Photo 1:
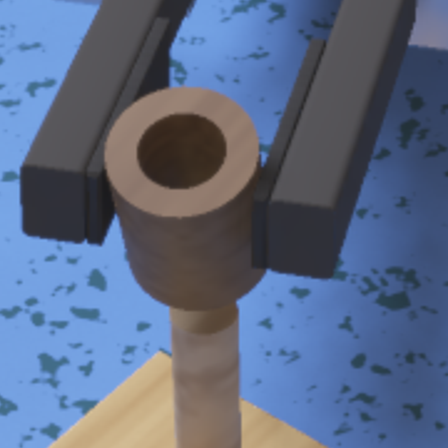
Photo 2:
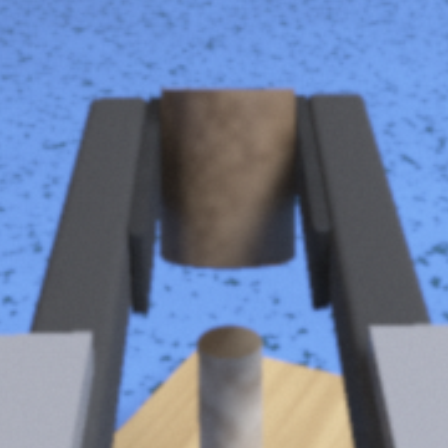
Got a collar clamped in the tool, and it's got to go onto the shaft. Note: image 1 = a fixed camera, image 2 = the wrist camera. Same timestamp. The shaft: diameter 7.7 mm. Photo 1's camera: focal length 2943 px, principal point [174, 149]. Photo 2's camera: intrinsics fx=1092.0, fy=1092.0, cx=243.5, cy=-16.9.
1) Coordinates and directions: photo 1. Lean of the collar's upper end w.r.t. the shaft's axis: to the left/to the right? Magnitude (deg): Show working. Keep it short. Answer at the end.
Leading end at [200, 248]
10 mm back along its center line: [191, 200]
If it were straight, that would be at [198, 180]
The difference has a component of 7.6 px to the left
At about 9.37 px/mm, that's 7.6 / 9.37 = 0.8 mm
Its upper end leans asin(0.8 / 10) = 5° that way, so its leading end points to the right
Final answer: Left, 5°
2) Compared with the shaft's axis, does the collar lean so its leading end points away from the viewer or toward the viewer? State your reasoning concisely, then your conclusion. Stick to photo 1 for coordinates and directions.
Leading end at [200, 248]
10 mm back along its center line: [191, 200]
If it were straight, that would be at [198, 180]
The difference has a component of 17.1 px toward the viewer
At about 6.27 px/mm, that's 17.1 / 6.27 = 2.7 mm
Its upper end leans asin(2.7 / 10) = 16° that way, so its leading end points away from the viewer
Final answer: Away
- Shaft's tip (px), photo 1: [204, 310]
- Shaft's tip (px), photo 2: [229, 341]
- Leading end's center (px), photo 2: [228, 258]
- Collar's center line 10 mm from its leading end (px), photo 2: [228, 172]
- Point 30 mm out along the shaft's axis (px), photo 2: [226, 100]
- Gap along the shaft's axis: 10.3 mm
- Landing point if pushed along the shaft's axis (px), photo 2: [229, 337]
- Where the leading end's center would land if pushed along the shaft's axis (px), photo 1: [202, 315]
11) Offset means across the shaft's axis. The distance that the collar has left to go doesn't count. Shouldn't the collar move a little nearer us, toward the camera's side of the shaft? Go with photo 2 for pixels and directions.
Yes
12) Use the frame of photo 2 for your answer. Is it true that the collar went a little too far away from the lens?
Yes
